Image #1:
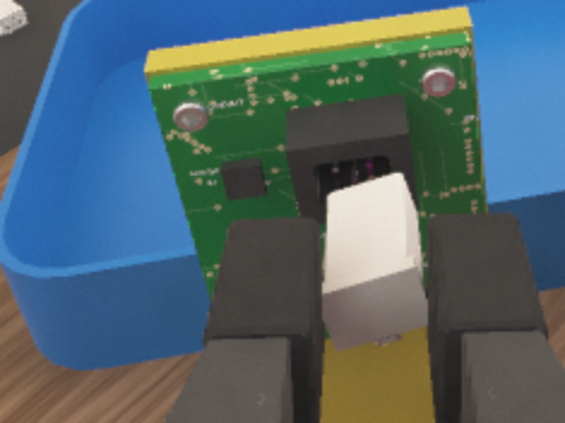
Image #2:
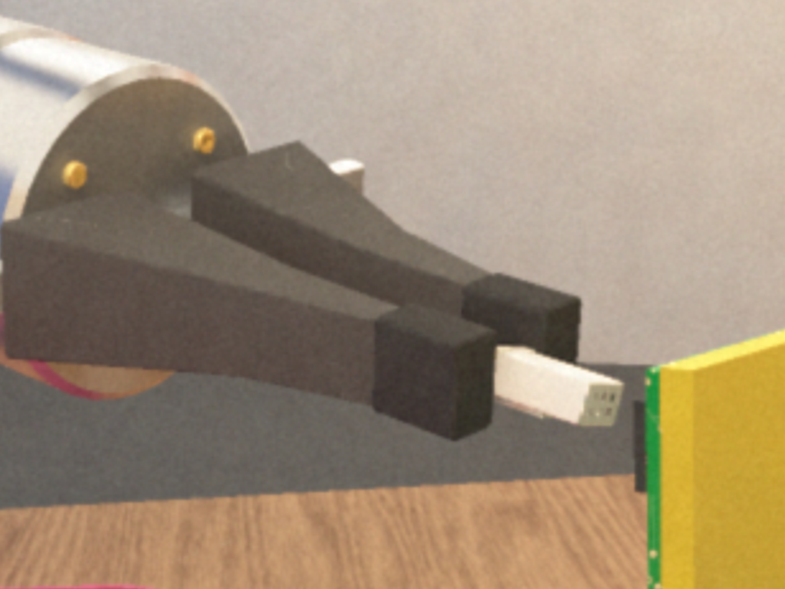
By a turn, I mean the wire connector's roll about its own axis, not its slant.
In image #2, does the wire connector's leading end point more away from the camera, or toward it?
toward
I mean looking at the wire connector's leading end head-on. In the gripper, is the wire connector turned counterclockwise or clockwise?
clockwise
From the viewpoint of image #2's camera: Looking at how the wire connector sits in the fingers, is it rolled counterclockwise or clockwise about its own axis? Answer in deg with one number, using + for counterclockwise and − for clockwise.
-18
